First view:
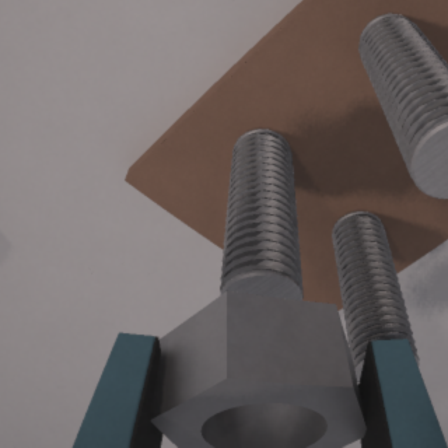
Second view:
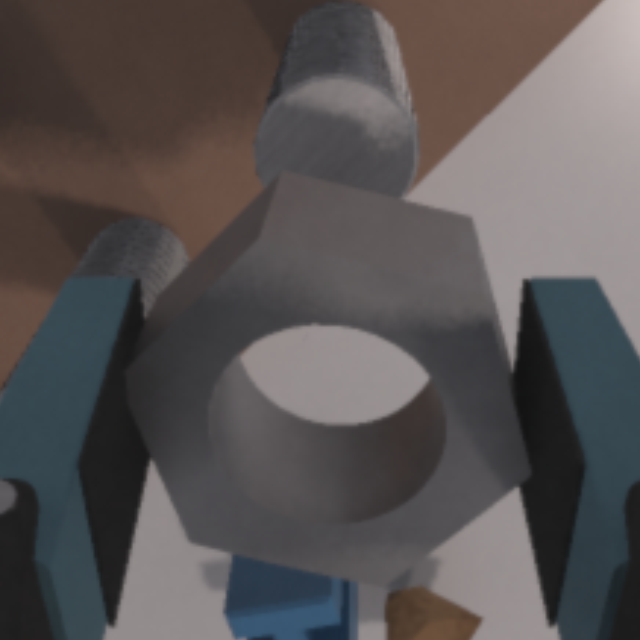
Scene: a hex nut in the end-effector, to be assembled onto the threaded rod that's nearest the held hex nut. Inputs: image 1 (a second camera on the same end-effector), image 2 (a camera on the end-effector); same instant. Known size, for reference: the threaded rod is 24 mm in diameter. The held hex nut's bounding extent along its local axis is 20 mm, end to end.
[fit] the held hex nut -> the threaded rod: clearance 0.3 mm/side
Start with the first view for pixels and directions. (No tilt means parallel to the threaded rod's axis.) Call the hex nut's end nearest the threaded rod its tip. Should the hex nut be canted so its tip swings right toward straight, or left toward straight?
Right
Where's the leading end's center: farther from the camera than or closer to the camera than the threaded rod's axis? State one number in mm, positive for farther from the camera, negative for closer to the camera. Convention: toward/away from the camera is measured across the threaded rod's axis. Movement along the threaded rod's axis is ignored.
-14.8
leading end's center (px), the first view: [259, 352]
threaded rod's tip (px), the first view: [261, 301]
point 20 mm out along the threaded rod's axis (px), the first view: [261, 360]
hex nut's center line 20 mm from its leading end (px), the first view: [264, 430]
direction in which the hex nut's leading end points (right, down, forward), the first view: [-0.07, -0.46, 0.89]
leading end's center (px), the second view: [338, 338]
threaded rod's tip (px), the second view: [336, 155]
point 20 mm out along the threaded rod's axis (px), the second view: [334, 202]
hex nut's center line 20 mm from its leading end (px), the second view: [326, 428]
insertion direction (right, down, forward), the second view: [0.02, -0.28, 0.96]
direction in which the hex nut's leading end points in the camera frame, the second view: [0.06, -0.31, 0.95]
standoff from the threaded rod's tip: 27.3 mm
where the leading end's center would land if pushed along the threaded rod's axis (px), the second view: [340, 254]
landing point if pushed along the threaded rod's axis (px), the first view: [259, 265]
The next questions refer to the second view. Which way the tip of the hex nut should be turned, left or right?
It should be turned to the left.
